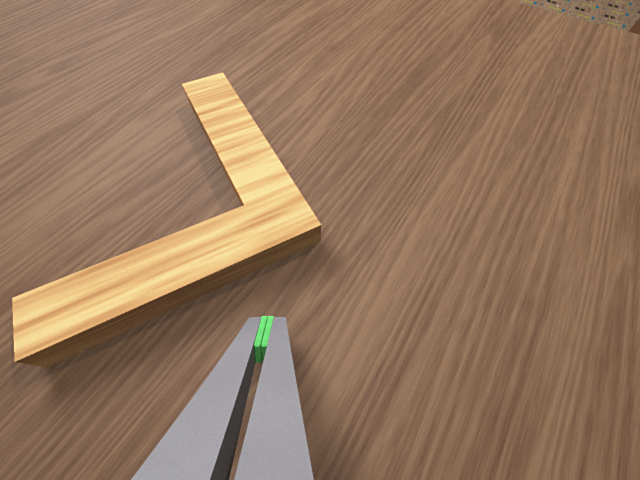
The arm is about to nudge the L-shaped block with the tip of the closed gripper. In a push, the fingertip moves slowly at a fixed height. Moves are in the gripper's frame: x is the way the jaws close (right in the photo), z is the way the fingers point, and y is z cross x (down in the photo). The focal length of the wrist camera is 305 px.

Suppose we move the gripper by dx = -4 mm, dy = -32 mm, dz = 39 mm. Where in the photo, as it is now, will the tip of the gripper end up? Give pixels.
(267, 225)

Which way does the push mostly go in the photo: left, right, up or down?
up

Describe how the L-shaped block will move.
It slides, and turns counterclockwise by about 10° (seen from above).

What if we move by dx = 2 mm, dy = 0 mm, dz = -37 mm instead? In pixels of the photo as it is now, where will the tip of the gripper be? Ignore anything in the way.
(259, 394)
